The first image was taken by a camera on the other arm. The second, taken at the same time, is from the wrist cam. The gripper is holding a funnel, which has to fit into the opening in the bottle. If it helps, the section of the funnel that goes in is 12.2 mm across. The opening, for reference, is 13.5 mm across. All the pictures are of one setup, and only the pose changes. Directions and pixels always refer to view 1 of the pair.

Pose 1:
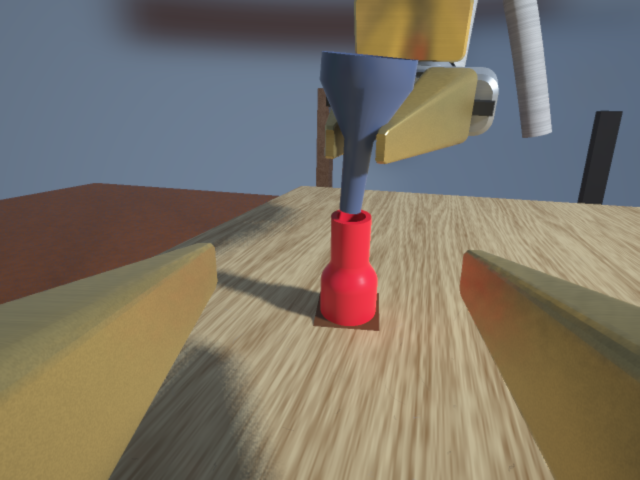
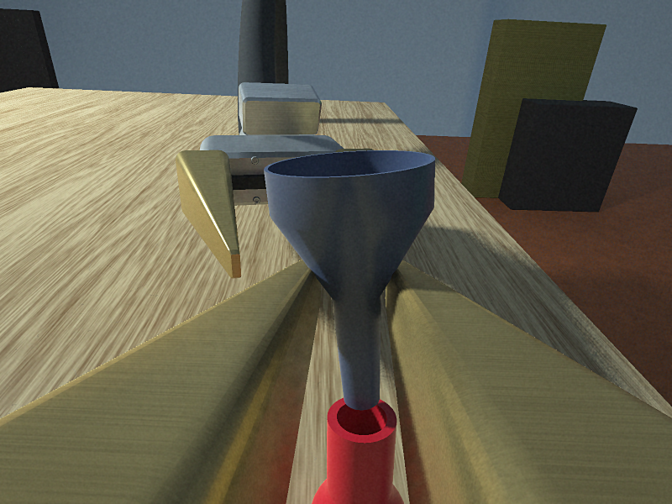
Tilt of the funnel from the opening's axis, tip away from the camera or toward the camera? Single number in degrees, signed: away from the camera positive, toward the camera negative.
-2

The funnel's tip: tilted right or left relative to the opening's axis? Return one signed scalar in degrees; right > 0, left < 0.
-5
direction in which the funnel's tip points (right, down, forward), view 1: [-0.09, 0.90, 0.44]
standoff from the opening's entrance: 4.2 mm

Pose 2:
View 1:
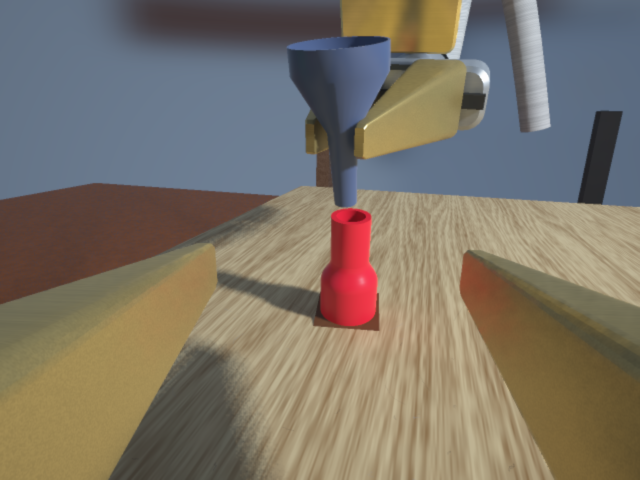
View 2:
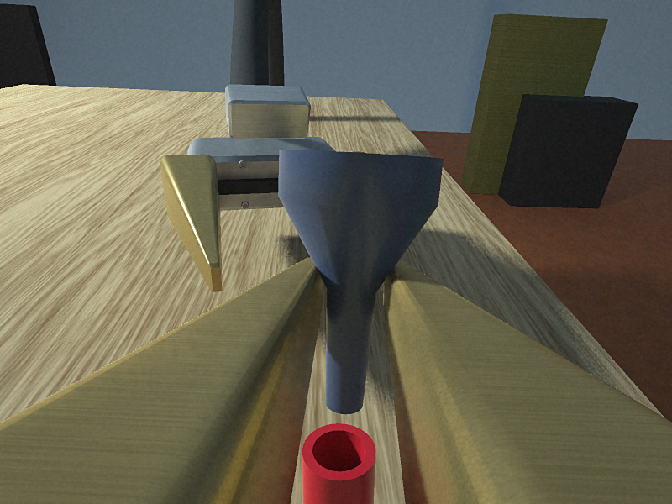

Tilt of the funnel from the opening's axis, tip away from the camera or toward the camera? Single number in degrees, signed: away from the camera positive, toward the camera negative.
+5

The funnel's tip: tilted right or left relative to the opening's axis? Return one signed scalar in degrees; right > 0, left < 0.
+4
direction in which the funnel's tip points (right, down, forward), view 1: [0.08, 0.85, 0.52]
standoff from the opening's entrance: 9.0 mm

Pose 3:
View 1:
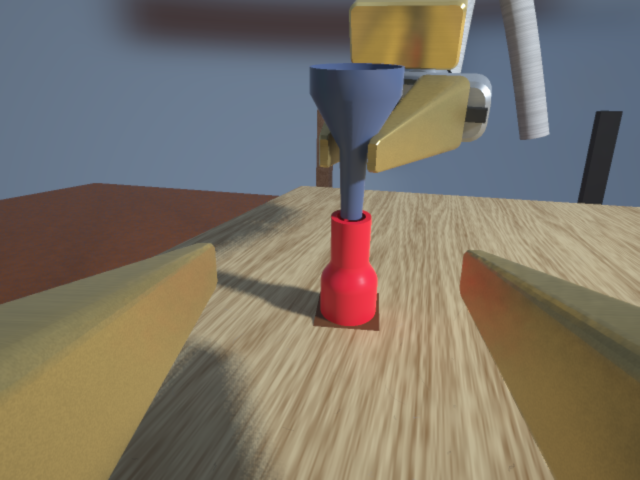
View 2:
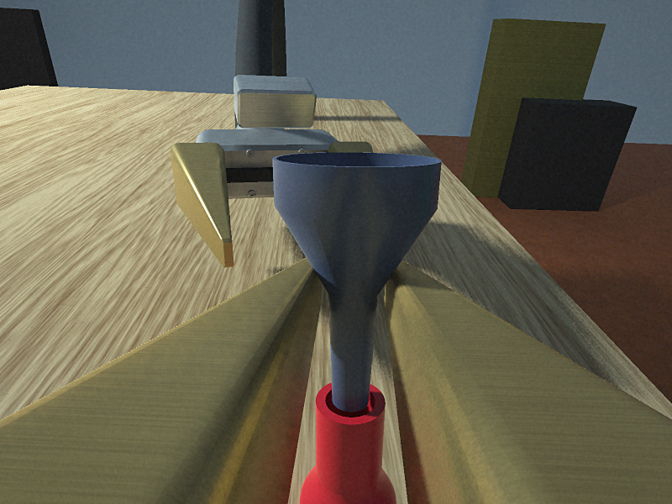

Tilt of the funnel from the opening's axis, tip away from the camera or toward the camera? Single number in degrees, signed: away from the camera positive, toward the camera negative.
0

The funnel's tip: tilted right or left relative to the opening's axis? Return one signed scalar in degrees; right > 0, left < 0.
0
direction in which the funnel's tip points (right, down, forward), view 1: [0.00, 0.89, 0.46]
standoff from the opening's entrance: 0.1 mm

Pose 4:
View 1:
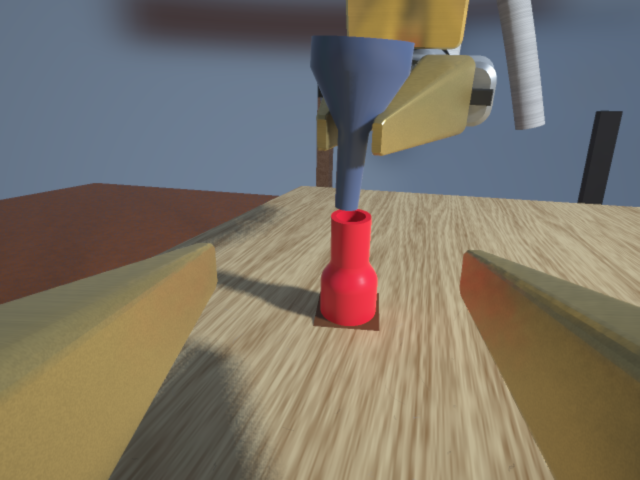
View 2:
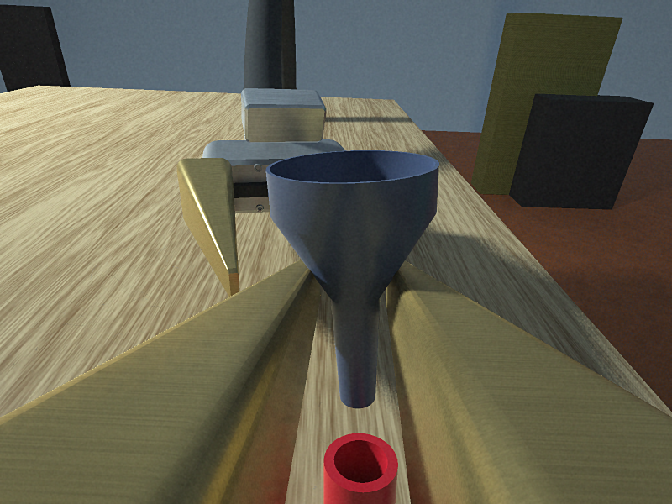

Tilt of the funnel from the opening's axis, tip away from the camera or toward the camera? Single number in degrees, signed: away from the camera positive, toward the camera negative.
-3

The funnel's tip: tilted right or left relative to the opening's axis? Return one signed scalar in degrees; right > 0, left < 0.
-4
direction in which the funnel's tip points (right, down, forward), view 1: [-0.07, 0.91, 0.41]
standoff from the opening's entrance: 9.6 mm

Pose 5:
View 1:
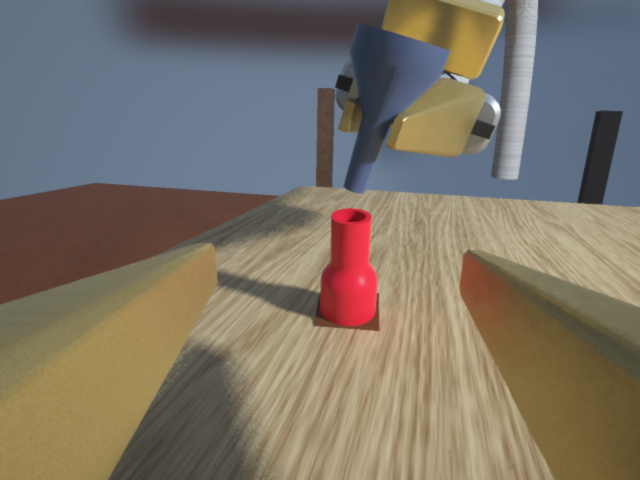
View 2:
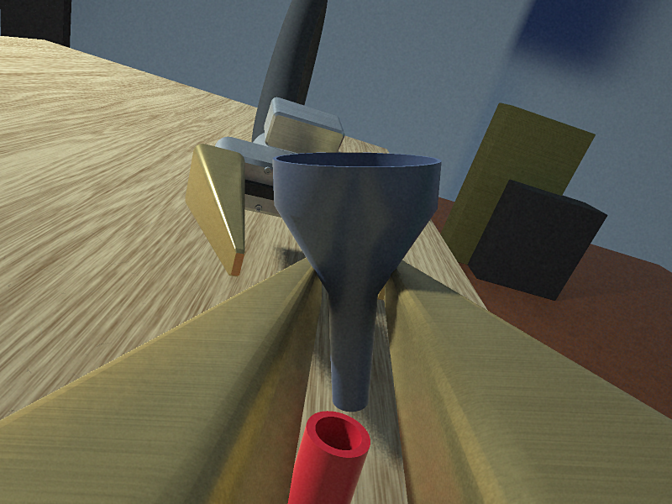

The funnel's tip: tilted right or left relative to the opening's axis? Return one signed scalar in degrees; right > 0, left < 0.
-15
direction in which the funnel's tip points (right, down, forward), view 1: [-0.26, 0.85, 0.45]
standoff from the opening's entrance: 12.4 mm

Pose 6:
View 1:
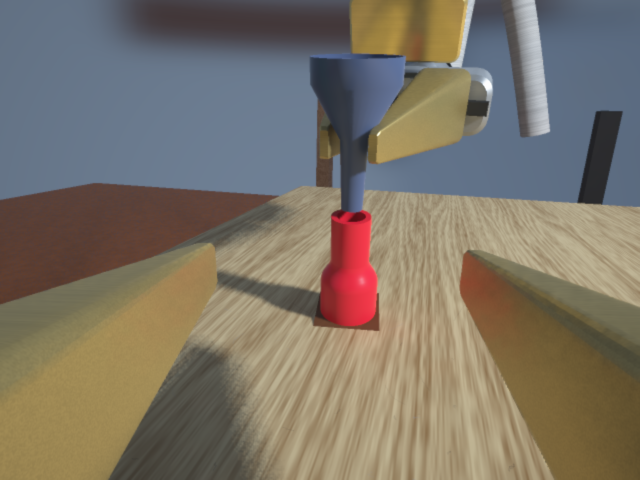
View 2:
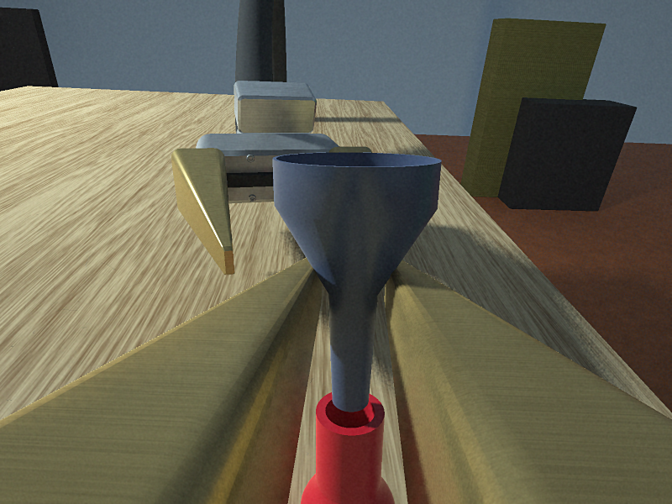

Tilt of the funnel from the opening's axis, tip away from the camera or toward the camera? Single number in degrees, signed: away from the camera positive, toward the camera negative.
0

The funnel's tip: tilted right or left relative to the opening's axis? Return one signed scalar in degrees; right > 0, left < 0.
0
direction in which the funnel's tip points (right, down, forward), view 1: [0.00, 0.89, 0.46]
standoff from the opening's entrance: 3.7 mm
